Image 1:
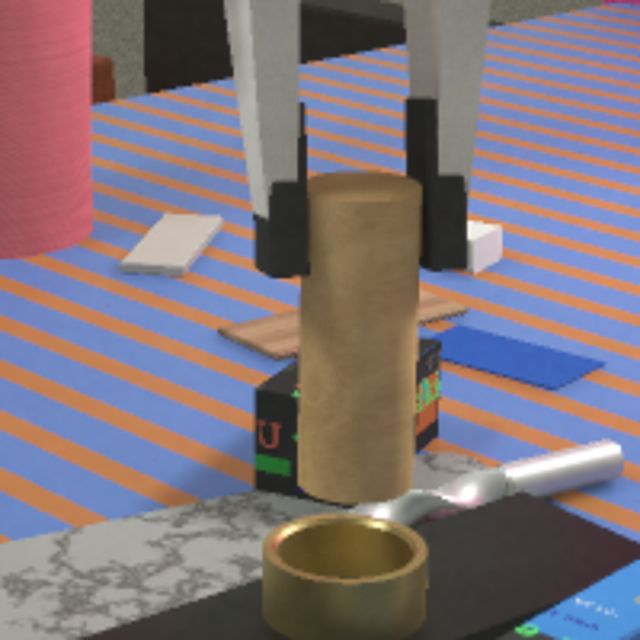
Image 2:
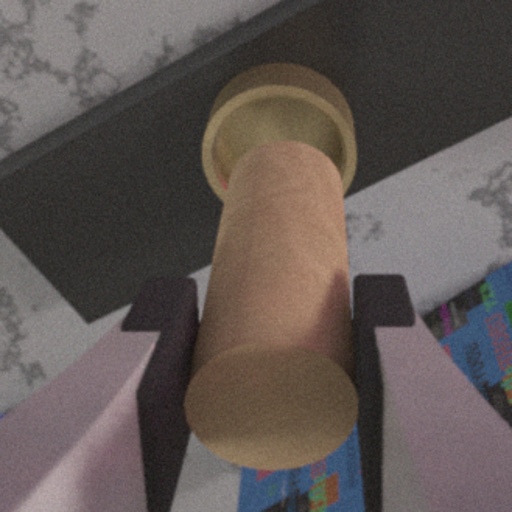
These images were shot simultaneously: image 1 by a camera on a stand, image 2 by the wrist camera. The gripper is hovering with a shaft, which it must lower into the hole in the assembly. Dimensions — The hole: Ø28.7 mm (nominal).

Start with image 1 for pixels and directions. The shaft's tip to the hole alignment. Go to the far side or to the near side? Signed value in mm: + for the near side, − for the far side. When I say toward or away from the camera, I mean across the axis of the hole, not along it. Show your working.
Image 1: tip at [355, 481], hole at [344, 547]
Image 2: tip at [285, 192], hole at [279, 158]
Let g be the gap along the axis, d the offset away from image 1's camera, and s the offset to the right in image 1
s ≈ 1.9 mm
In image 1 it looks 13.8 mm out along the axis: 0.91 g + 0.42 d = 13.8
In image 2 it looks 7.1 mm out along the axis: 0.44 g - 0.9 d + 0.09 s = 7.1
Solving: g = 15.3 mm, d = -0.2 mm
=> -0.2
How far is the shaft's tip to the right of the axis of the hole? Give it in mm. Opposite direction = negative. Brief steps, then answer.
Tip at [355, 481], hole at [344, 547]
Gap along the axis ≈ 15.3 mm
Pushed straight in, it lands at [353, 547]
Its miss has a component of 8.9 px right
Scale that way ≈ 4.73 px/mm
Offset = 8.9 / 4.73 = 1.9 mm
=> +1.9
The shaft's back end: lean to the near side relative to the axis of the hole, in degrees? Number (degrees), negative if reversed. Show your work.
If it were straight, the shaft would be seen about 67° from end-on
It's seen about 67° from end-on
Its back end leans 67 - 67 = 0°
=> 0
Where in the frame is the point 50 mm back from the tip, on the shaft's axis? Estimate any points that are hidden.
[360, 253]
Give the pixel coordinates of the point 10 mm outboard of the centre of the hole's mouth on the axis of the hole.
[345, 503]
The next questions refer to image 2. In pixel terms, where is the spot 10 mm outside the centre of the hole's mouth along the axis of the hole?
[277, 178]
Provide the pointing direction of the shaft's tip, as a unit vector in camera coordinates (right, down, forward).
[-0.03, -0.51, 0.86]
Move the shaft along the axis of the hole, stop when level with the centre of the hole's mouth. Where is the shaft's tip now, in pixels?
[287, 161]
